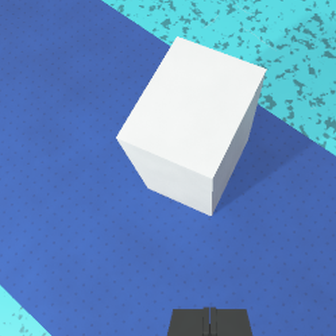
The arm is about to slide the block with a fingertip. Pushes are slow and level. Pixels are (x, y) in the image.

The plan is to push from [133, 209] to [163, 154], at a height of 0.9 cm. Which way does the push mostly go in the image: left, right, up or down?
up

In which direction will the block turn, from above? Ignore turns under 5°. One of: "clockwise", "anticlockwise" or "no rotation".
clockwise
